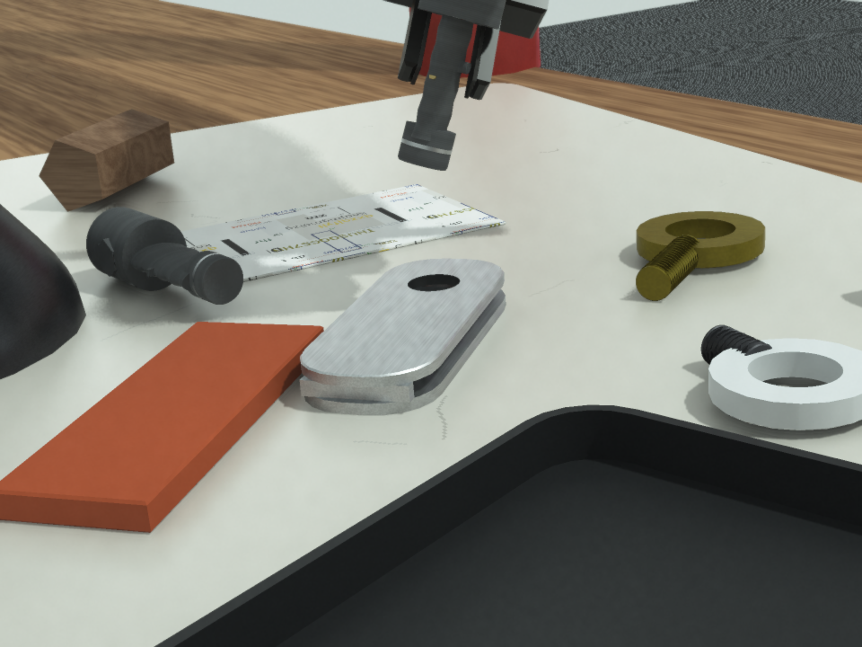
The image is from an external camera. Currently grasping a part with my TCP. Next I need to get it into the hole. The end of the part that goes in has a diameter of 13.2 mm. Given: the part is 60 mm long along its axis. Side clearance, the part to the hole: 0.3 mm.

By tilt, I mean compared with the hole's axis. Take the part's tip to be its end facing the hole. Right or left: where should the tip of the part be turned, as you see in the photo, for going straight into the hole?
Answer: right
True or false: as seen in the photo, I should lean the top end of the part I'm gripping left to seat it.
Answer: True
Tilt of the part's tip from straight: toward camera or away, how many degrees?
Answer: Toward, 8.4°
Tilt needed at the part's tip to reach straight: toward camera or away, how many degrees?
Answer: Away, 8.4°
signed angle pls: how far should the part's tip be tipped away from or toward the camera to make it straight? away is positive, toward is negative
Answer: +8.4°
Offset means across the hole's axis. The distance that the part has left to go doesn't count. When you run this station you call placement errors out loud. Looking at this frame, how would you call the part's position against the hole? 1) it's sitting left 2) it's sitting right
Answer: 1
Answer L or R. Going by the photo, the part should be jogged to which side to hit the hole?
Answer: R
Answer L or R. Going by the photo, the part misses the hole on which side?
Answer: L
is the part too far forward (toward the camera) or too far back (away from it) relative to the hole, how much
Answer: too far back, 6.1 mm
